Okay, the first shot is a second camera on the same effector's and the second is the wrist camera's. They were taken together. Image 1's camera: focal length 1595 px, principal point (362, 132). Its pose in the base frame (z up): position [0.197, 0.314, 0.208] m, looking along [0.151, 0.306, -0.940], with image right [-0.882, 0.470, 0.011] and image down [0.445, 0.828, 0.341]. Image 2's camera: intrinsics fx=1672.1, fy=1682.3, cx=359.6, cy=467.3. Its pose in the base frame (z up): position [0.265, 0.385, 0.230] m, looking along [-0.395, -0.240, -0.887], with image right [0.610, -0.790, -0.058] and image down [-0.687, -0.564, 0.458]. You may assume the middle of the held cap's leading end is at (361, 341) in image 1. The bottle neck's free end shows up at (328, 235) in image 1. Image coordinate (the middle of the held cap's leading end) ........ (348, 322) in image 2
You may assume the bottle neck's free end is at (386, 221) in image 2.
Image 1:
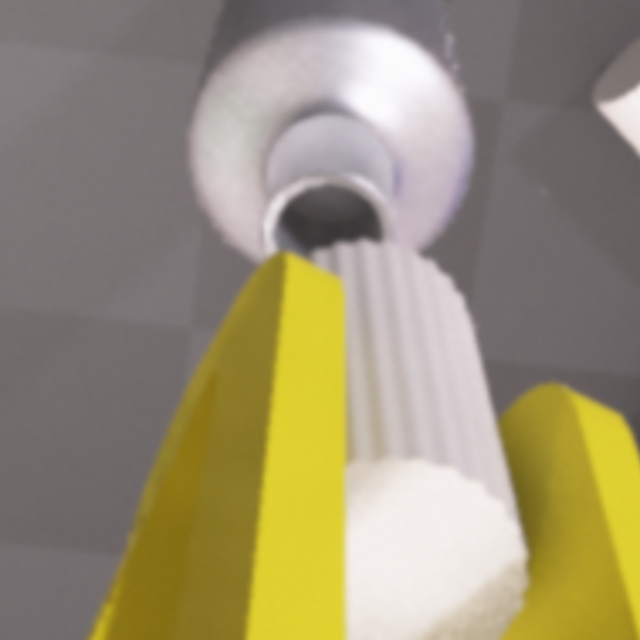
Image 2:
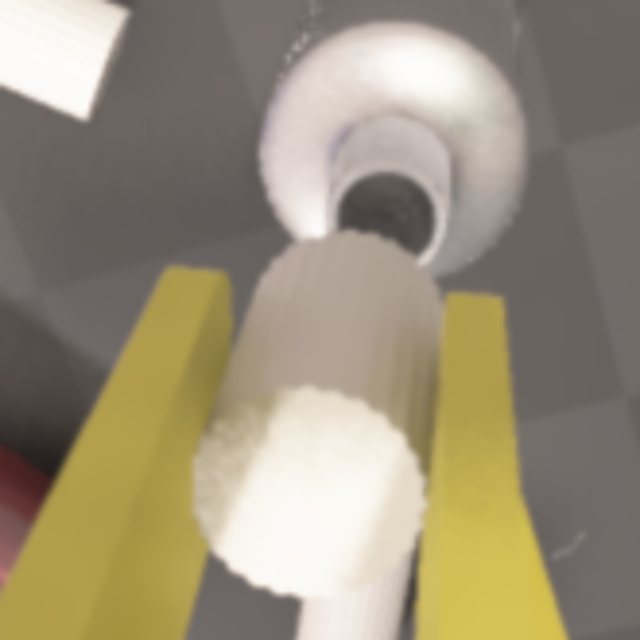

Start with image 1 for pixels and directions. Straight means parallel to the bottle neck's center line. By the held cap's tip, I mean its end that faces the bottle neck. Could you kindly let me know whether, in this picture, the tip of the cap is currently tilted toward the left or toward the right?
The tip is tilted toward the left.

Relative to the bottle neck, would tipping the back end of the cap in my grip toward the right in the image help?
No

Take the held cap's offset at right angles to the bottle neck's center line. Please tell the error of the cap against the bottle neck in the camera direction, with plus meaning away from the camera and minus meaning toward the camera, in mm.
-1 mm

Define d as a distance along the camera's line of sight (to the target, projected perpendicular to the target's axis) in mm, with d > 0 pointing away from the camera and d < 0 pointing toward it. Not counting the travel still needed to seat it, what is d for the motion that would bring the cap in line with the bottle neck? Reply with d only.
1

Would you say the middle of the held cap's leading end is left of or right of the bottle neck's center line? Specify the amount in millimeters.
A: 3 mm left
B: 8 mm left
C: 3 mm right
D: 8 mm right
C

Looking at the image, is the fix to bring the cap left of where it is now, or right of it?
The fix is to bring it left.

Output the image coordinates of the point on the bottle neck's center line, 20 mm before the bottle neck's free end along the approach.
(325, 350)

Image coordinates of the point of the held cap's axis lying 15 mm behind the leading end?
(373, 454)

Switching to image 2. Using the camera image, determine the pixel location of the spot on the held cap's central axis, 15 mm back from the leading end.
(328, 406)

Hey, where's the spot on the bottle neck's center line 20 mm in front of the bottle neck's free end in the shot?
(374, 305)

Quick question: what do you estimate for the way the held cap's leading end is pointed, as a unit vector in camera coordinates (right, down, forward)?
[0.09, -0.47, 0.88]

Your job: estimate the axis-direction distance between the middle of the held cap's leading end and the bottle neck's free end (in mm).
20 mm

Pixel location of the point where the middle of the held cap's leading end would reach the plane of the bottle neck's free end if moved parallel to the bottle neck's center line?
(362, 237)

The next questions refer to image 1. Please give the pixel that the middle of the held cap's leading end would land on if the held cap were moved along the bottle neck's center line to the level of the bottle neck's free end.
(359, 229)
